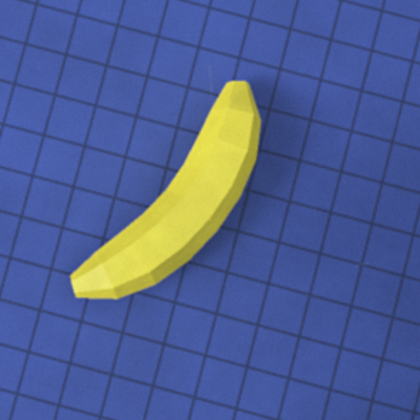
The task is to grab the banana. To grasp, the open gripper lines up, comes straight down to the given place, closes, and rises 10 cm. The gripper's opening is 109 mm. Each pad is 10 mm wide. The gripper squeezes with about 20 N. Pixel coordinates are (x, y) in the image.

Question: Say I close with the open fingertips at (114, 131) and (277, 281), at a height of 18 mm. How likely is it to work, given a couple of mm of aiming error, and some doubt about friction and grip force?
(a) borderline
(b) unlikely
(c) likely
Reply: a
